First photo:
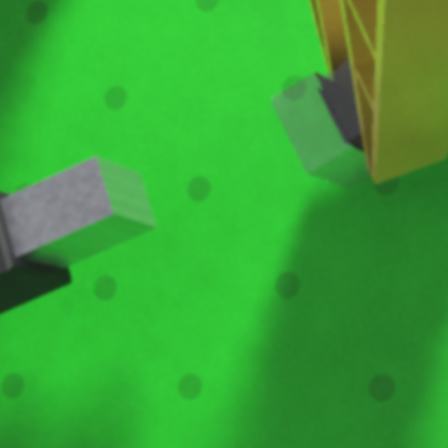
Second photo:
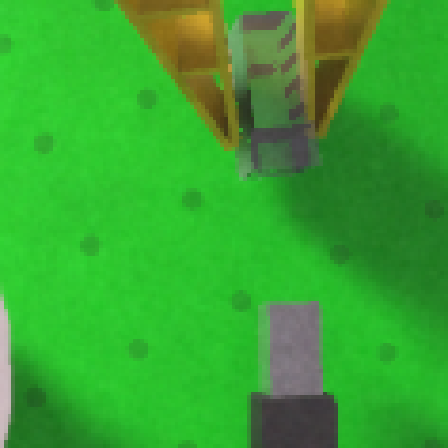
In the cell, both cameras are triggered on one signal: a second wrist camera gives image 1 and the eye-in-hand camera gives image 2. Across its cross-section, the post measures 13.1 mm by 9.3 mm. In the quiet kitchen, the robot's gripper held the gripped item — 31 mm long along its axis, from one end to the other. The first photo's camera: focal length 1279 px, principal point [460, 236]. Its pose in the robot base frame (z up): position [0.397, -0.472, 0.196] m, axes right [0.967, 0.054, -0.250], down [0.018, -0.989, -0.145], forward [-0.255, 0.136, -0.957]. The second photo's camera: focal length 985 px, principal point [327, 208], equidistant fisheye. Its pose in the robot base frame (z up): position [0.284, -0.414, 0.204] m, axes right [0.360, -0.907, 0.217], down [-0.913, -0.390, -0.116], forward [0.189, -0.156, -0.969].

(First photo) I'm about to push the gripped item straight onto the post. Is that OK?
No. Swing the gripped item's tail end 7° toward the bottom of the picture, pivoting on its leading end. Move the gripped item 5 mm toward the top of the picture and 10 mm to the near side. Then guide it straight on.

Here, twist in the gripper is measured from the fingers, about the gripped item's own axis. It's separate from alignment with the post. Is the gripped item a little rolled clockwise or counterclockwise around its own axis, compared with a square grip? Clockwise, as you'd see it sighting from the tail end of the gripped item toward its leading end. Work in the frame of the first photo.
Counterclockwise
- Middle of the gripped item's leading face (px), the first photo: [309, 145]
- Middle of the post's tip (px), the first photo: [127, 192]
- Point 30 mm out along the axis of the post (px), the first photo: [304, 113]
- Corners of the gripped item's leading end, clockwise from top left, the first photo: [268, 98], [313, 119], [348, 190], [306, 175]
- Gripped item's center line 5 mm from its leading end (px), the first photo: [336, 129]
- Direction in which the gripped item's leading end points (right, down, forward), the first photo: [-0.85, 0.49, 0.20]
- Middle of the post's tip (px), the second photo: [287, 303]
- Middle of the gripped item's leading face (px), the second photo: [278, 172]
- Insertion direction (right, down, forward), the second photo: [0.03, 0.99, -0.11]
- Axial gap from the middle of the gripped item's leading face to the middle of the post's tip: 26 mm
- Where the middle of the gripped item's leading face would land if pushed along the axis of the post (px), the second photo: [282, 304]
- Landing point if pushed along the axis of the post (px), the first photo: [163, 210]
